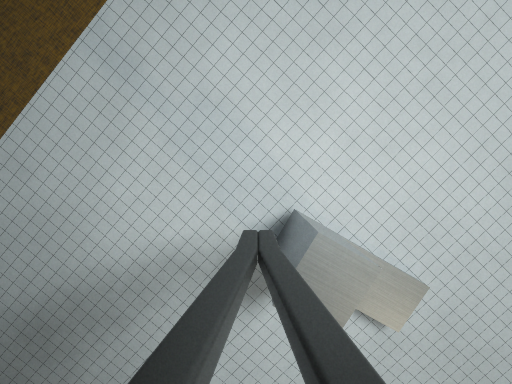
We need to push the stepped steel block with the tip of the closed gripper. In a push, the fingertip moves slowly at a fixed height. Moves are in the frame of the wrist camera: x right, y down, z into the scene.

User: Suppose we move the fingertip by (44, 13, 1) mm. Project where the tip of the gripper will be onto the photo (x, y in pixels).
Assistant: (330, 258)

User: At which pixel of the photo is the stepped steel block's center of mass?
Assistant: (326, 266)

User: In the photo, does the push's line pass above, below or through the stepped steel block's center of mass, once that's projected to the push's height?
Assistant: Above it

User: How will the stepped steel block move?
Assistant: It slides, and turns clockwise by about 15° (seen from above).

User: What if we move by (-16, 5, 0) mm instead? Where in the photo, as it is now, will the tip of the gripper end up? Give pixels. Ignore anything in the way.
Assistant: (231, 245)

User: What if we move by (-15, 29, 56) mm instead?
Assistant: (239, 255)

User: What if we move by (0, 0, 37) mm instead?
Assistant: (257, 226)

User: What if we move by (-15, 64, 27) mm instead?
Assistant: (237, 316)
